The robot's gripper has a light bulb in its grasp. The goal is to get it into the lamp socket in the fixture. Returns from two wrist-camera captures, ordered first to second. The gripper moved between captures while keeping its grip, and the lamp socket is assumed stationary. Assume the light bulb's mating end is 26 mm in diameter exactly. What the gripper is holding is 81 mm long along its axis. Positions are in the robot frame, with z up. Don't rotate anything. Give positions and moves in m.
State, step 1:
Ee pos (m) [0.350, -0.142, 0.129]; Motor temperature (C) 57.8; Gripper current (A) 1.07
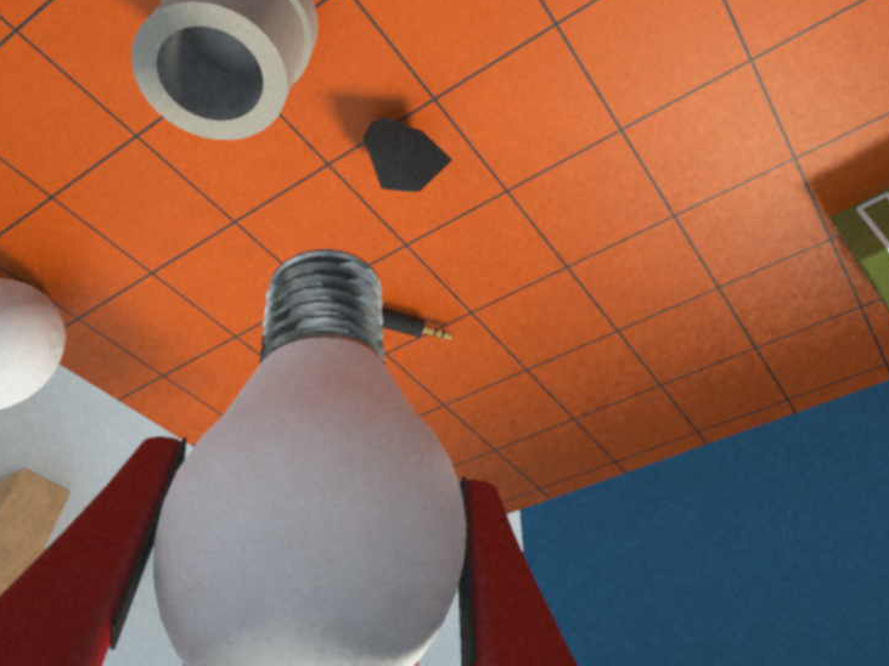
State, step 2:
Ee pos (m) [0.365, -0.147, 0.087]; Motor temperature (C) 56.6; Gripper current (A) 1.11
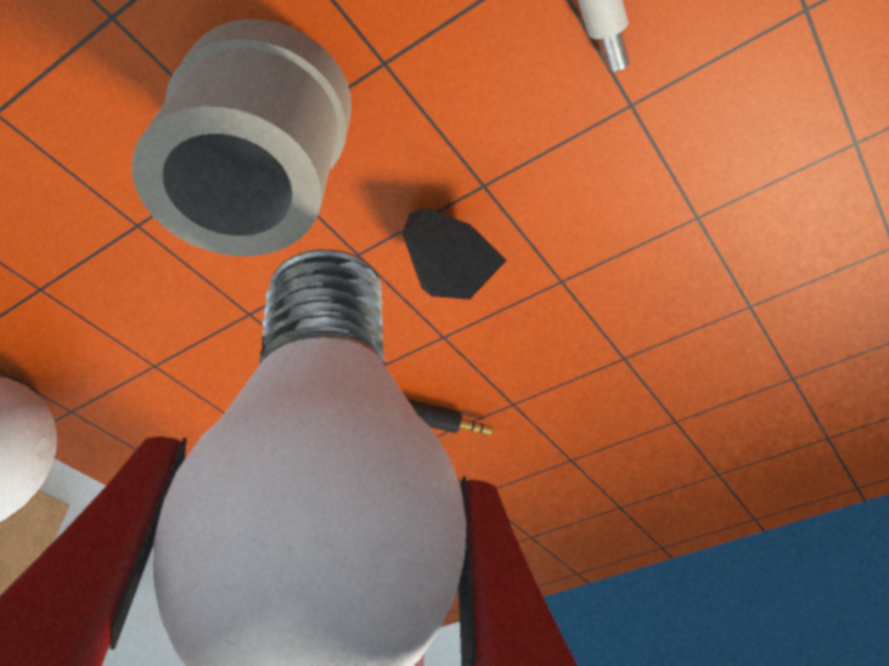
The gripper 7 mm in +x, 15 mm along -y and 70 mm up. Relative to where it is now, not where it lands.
[0.007, -0.015, 0.070]

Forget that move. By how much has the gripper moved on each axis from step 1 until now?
[0.015, -0.005, -0.042]
